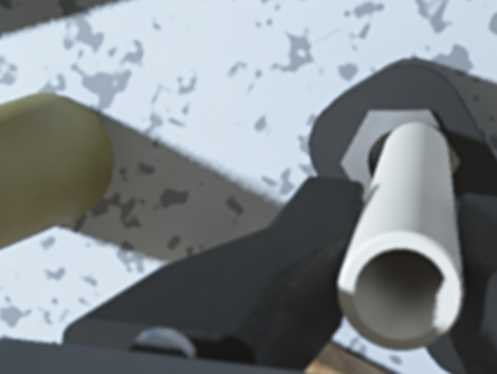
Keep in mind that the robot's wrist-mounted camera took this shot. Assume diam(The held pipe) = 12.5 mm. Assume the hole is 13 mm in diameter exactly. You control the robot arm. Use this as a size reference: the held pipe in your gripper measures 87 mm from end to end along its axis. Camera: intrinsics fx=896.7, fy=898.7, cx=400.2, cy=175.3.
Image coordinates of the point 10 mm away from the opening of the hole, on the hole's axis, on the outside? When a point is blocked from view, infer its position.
(398, 171)

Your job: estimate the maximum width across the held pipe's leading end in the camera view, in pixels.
64 px

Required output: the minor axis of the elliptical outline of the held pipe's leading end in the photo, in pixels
63 px

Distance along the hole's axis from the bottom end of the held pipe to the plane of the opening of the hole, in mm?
Can't tell exactly when looking along the axis: probably 0 to 15 mm. A side view would help.

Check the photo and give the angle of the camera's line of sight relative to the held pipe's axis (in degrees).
9 degrees

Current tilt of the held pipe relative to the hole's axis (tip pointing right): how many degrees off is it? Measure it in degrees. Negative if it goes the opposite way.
0

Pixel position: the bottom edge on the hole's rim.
(400, 194)

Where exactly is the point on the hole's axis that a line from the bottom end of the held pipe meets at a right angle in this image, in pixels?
(399, 164)

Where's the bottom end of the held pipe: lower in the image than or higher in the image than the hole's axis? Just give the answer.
Higher

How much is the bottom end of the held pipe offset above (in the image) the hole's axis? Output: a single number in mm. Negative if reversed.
2

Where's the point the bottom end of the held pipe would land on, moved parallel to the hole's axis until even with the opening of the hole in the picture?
(416, 152)

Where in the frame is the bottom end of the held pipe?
(416, 154)

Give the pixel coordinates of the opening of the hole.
(400, 162)
